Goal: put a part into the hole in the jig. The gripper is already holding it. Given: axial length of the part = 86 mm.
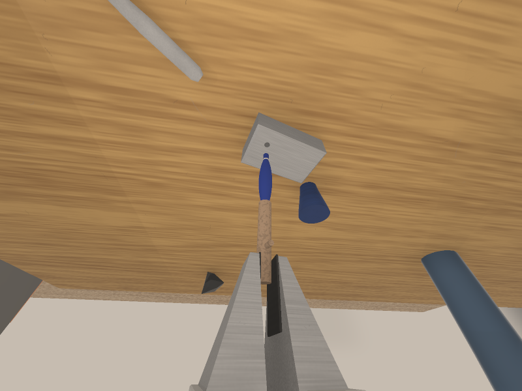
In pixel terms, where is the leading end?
(265, 155)

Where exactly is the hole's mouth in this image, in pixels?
(267, 145)

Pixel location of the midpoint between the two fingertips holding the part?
(264, 259)

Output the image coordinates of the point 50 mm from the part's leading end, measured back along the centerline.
(264, 215)

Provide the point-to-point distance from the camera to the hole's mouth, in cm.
15.1 cm

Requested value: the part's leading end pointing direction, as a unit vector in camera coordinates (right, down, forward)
[0.02, -0.81, 0.58]

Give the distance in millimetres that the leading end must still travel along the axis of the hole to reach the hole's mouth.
14 mm

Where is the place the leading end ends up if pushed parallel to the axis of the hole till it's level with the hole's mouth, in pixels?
(265, 144)

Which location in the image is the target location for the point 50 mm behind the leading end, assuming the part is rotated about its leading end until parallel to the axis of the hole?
(266, 208)

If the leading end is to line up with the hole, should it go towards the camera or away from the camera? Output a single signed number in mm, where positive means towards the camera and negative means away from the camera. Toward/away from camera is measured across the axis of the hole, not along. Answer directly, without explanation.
0

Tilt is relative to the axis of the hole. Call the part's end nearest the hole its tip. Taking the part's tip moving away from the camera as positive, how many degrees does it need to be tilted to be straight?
8°

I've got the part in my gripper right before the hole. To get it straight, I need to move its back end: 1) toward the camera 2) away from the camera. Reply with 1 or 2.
1

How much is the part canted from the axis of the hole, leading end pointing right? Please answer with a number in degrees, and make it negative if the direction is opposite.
+1

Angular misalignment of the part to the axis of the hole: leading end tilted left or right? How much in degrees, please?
Right, 1°
